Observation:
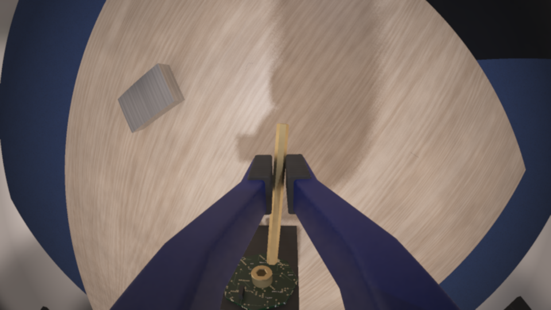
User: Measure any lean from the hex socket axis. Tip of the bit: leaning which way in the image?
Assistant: Left
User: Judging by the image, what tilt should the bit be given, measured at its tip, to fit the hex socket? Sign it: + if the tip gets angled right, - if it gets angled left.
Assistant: 7°
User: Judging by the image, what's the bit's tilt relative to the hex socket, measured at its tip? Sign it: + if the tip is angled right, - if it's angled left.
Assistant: -7°
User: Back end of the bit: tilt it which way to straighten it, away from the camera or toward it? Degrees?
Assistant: Toward the camera, 12°
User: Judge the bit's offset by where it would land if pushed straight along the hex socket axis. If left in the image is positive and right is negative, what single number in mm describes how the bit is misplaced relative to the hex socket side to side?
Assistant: -7 mm
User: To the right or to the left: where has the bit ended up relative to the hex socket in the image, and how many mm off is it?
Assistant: To the right, 7 mm
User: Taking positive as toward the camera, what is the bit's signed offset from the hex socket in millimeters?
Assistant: +1 mm
